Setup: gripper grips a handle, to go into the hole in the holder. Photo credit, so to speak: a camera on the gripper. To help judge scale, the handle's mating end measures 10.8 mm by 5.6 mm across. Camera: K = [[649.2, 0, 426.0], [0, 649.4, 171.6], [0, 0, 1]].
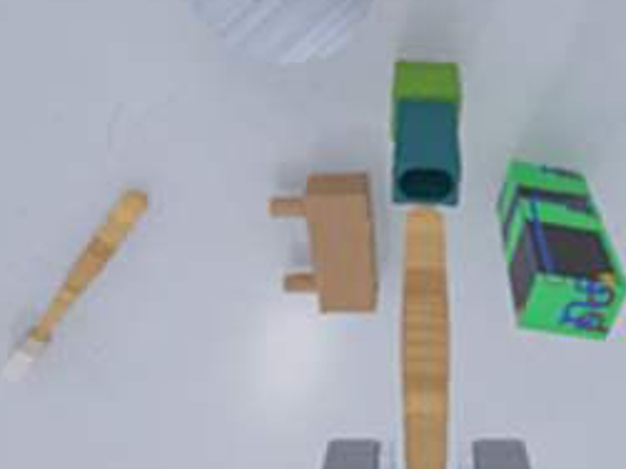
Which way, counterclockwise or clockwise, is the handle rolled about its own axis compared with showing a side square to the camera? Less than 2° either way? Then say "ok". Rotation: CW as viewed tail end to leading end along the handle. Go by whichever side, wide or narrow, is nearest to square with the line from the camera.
Clockwise

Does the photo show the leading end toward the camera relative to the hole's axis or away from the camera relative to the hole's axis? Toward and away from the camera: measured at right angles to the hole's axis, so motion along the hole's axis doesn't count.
Away

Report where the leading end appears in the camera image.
(424, 210)

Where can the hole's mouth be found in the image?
(426, 184)

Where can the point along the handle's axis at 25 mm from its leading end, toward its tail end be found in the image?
(425, 267)

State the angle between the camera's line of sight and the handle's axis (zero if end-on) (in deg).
34

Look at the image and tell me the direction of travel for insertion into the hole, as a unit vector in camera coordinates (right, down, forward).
[0.00, -0.51, 0.86]

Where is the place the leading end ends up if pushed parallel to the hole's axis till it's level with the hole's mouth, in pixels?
(424, 200)

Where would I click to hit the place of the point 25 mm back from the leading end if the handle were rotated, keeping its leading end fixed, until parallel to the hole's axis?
(425, 267)

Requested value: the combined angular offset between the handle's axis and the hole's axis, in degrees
0
